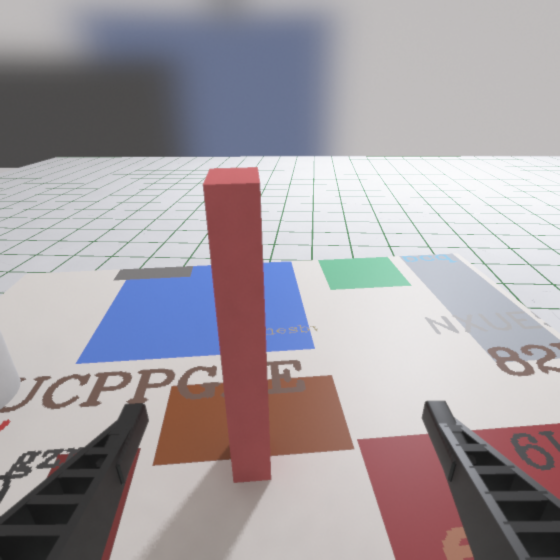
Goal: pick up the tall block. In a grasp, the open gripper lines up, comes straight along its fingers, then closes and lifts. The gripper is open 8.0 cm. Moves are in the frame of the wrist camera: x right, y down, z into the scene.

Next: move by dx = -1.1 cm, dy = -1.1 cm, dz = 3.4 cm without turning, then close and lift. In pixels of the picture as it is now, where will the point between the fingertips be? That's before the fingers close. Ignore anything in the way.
(254, 351)

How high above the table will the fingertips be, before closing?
5.6 cm

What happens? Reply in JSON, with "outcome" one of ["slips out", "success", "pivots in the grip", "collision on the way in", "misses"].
{"outcome": "success"}

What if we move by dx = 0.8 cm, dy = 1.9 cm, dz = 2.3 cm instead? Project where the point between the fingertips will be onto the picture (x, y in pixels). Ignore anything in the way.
(305, 441)

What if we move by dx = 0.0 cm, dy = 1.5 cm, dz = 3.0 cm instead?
(283, 423)

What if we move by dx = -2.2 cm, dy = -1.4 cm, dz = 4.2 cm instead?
(229, 339)

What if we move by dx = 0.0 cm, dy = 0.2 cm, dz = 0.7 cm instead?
(284, 408)
